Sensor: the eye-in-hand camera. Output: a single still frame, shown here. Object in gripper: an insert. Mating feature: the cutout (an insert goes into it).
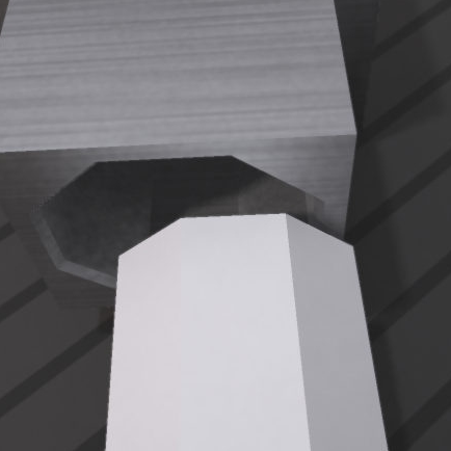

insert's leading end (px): x=236, y=273
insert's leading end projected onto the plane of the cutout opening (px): x=235, y=261
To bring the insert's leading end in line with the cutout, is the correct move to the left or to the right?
left
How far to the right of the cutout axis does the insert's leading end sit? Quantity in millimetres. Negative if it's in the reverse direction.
6.4
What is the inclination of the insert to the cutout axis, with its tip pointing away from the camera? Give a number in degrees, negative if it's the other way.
1
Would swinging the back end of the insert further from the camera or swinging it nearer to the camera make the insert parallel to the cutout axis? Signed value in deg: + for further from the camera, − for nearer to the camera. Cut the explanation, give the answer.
1
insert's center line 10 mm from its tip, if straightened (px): x=239, y=358
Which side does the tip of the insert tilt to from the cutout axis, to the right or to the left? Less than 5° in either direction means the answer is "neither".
neither
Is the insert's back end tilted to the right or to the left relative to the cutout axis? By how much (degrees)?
1° right
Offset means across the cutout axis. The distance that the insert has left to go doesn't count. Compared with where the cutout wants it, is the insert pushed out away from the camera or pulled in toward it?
Pushed out
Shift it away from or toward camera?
Toward
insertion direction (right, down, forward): [0.01, -0.76, 0.65]
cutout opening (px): x=180, y=238
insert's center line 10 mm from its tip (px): x=240, y=358
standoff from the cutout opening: 1.6 mm
